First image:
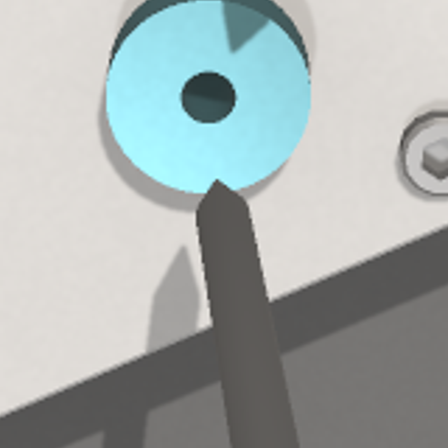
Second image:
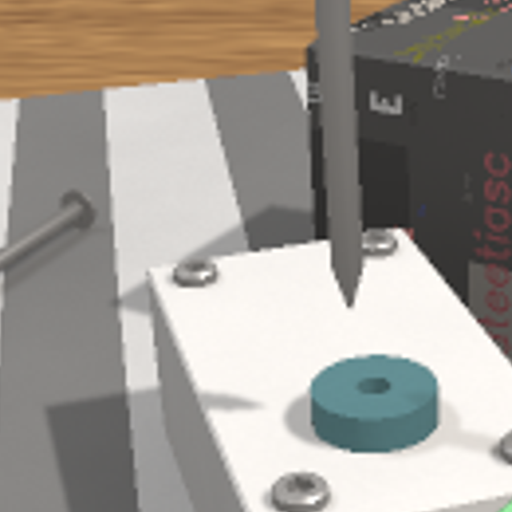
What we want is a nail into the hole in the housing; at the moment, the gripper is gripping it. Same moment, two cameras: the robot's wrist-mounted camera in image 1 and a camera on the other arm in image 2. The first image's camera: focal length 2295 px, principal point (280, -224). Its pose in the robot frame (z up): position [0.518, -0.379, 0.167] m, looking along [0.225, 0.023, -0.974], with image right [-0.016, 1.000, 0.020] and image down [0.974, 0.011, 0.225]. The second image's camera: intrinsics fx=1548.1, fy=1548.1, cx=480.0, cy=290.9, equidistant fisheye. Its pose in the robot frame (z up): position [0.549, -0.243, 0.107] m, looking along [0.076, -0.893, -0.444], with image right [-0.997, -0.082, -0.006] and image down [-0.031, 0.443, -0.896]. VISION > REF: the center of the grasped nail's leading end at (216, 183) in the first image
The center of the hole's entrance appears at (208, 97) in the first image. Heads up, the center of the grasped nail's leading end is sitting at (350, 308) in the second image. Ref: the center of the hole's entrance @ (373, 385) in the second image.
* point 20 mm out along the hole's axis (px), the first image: (204, 227)
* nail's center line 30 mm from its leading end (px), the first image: (262, 432)
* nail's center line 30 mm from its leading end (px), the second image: (333, 26)
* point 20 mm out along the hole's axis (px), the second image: (366, 206)
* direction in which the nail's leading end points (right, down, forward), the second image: [0.01, 0.86, 0.51]
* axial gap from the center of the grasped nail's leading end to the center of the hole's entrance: 9.2 mm
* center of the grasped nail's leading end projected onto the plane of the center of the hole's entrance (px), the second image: (354, 388)
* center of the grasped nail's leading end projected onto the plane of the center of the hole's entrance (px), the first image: (217, 126)
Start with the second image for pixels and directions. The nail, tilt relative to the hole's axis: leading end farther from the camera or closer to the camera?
farther
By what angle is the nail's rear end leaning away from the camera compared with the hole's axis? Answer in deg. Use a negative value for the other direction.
-4
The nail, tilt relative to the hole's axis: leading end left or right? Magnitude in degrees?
right, 1°
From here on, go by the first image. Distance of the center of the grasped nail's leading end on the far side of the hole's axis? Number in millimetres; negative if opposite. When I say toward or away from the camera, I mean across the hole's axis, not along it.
2.0
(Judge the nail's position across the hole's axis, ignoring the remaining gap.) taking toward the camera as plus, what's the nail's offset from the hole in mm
-2.0 mm
